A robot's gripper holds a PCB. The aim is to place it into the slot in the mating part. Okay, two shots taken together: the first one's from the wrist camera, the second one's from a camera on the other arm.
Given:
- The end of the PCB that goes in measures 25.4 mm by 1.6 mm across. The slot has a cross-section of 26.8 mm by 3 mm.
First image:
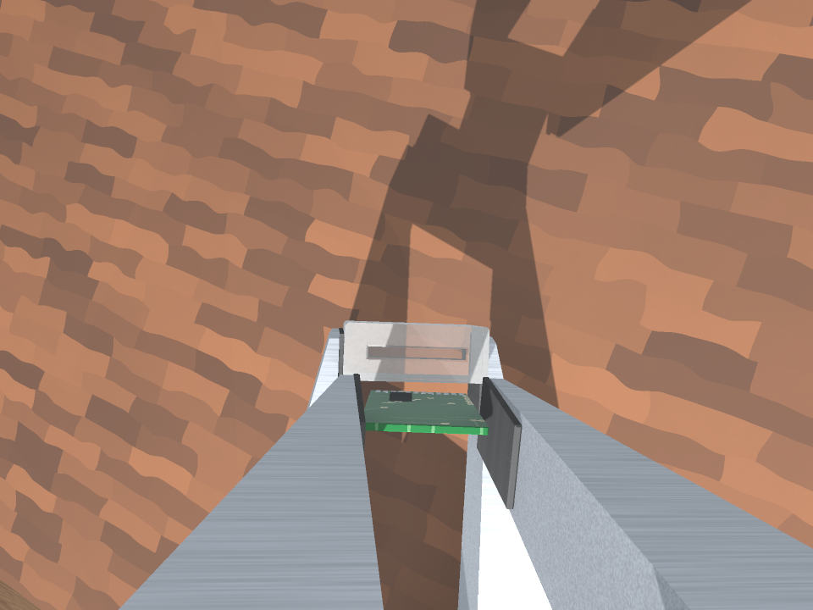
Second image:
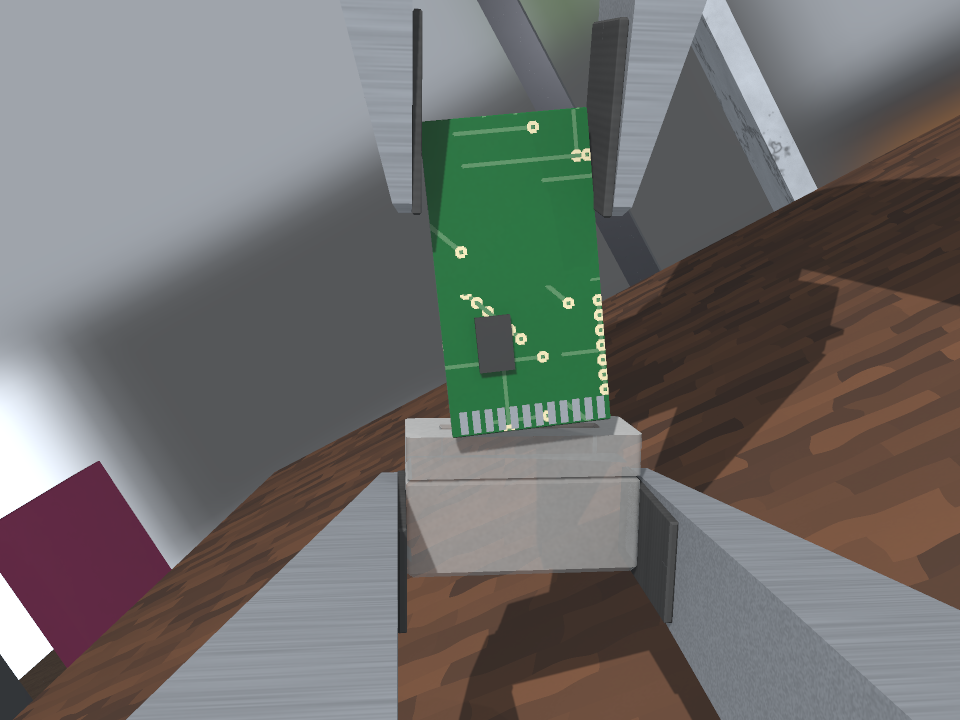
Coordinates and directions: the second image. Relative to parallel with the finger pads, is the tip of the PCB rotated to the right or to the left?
Right
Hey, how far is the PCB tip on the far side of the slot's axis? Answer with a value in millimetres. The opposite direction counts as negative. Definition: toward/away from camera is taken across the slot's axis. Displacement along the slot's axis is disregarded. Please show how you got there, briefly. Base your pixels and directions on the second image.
Tip at [531, 427], slot at [519, 426]
Gap along the axis ≈ 2.1 mm
Pushed straight in, it lands at [531, 440]
Its miss has a component of 14.1 px nearer to the camera
Scale that way ≈ 1.33 px/mm
Offset = 14.1 / 1.33 = 10.6 mm
=> -10.6
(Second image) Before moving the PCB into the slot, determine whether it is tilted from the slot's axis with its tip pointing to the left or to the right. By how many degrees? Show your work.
Tip at [531, 427]
30 mm back along its center line: [514, 238]
If it were straight, that would be at [535, 237]
The difference has a component of 20.9 px to the left
At about 6.49 px/mm, that's 20.9 / 6.49 = 3.2 mm
Its tail end leans asin(3.2 / 30) = 6° that way, so its tip points to the right
=> Right, 6°
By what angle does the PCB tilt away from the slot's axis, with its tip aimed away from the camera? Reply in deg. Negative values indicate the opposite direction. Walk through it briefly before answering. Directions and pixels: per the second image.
If it were straight, the PCB would be seen about 78° from end-on
It's seen about 76° from end-on
Its tail end leans 78 - 76 = 2° nearer to the camera, so its tip points further from the camera
=> 2
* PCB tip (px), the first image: [418, 394]
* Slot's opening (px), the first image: [417, 353]
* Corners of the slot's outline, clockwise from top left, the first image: [368, 346], [466, 349], [466, 360], [367, 357]
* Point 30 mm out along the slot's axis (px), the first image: [435, 362]
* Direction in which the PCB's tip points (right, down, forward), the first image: [-0.01, -0.01, 1.00]
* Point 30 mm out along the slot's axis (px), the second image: [522, 251]
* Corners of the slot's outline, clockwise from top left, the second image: [441, 425], [593, 423], [597, 427], [442, 429]
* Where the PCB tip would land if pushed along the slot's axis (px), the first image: [417, 393]
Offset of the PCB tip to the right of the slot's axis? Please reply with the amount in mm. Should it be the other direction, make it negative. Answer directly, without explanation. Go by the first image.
-0.1
